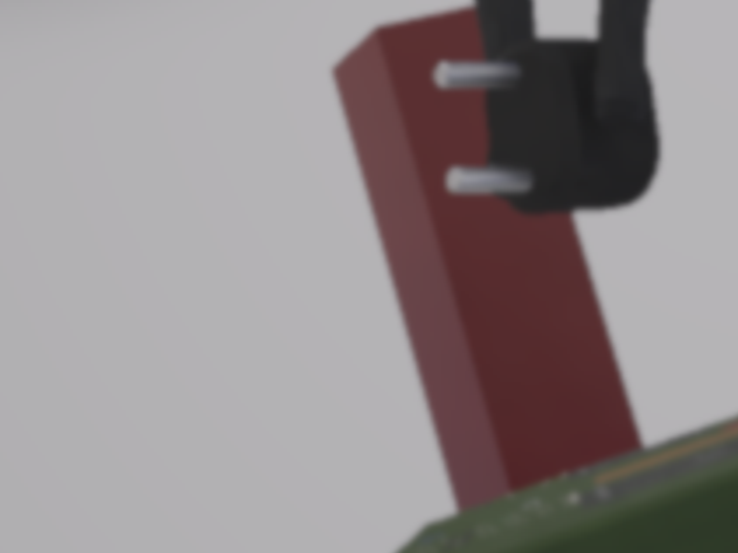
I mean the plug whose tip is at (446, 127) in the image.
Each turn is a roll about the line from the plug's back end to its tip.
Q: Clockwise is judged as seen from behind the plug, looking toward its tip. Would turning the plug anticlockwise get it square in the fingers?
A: no
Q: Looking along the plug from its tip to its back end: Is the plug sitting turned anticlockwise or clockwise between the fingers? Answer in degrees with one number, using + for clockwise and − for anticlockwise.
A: 13
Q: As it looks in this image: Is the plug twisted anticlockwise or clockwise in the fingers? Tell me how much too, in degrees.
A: clockwise, 13°
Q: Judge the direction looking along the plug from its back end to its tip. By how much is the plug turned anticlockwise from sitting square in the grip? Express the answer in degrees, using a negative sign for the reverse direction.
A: 13
